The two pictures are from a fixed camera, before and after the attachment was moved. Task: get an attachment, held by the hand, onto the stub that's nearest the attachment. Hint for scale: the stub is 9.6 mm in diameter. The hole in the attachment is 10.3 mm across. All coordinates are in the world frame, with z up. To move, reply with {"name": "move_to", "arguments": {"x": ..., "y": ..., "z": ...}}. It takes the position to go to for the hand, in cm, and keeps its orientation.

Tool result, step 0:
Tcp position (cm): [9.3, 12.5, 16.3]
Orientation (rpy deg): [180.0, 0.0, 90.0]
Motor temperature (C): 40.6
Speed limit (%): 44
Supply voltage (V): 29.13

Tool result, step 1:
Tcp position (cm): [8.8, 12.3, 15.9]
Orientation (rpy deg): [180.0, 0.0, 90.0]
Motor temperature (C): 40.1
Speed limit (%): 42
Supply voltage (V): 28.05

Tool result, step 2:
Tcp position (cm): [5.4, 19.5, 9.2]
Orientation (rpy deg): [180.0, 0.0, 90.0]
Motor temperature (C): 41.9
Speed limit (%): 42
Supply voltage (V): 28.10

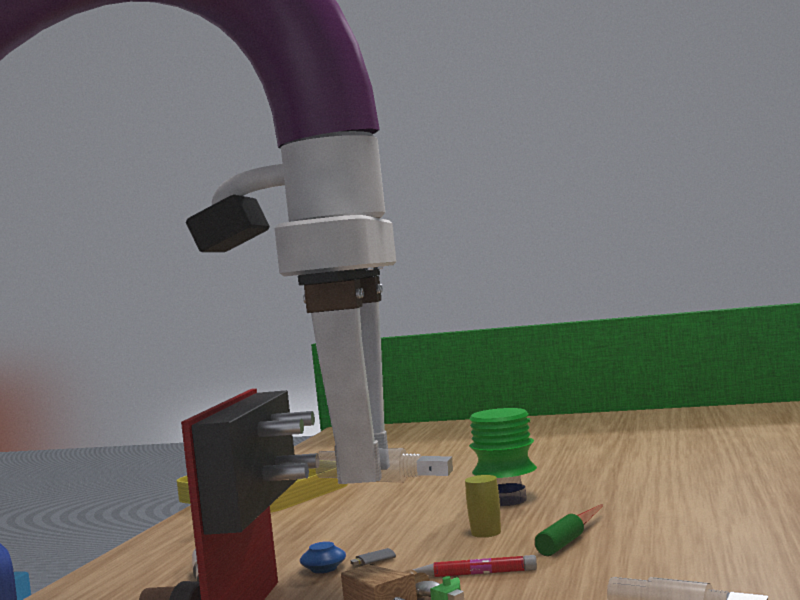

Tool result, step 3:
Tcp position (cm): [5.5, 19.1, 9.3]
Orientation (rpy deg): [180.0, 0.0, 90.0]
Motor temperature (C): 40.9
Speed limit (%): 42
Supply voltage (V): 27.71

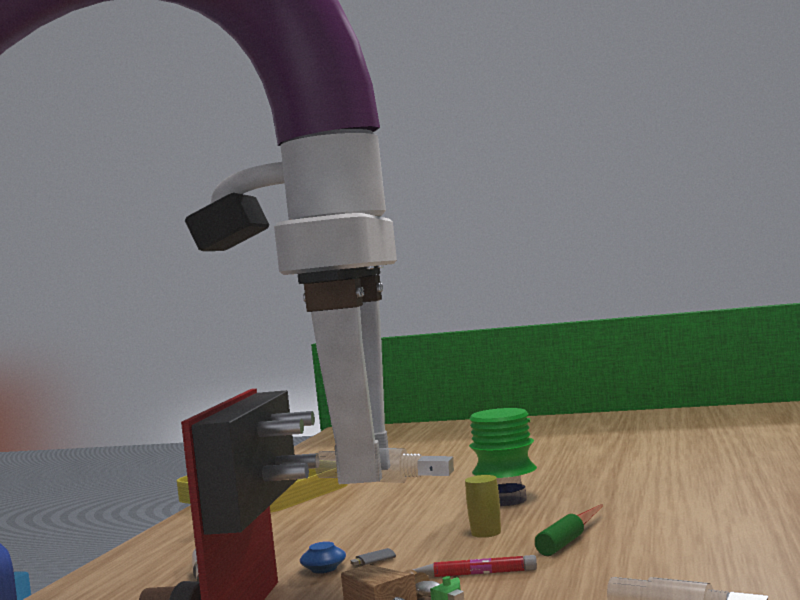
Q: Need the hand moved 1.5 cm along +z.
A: {"name": "move_to", "arguments": {"x": 5.5, "y": 19.1, "z": 10.8}}
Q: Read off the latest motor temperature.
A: 40.9 C
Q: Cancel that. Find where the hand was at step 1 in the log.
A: [8.8, 12.3, 15.9]
